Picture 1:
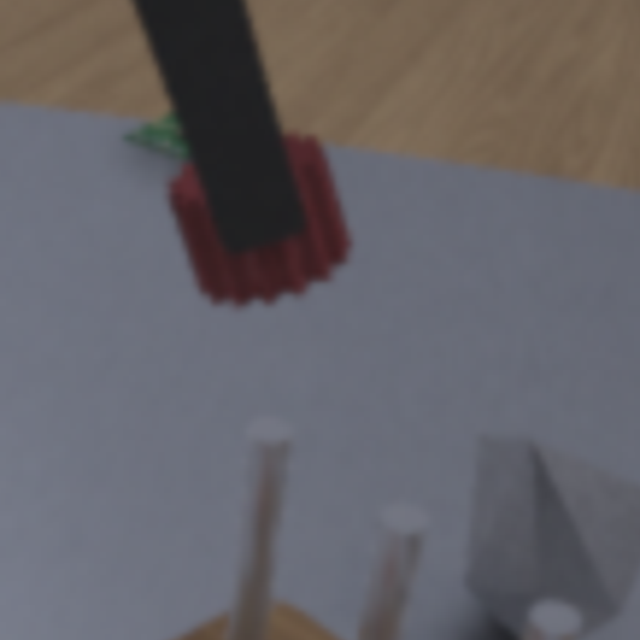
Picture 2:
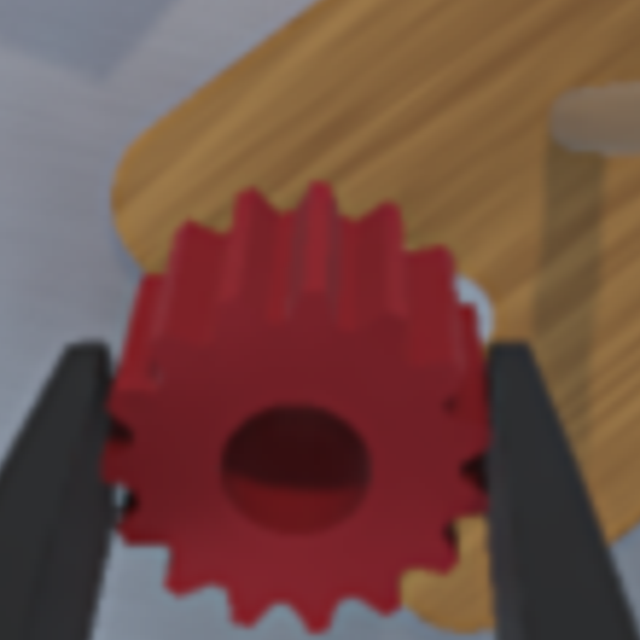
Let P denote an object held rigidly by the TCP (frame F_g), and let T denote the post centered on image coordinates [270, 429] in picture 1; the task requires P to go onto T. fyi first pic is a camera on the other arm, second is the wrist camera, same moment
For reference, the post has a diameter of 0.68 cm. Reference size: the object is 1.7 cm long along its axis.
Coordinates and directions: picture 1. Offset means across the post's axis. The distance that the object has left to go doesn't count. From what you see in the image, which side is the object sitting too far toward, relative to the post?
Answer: The left
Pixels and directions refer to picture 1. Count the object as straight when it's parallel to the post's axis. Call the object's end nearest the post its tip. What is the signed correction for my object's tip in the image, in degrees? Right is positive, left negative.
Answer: -21°
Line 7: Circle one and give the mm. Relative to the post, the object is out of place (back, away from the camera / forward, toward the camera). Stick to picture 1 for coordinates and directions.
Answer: Back, away from the camera, 12.1 mm
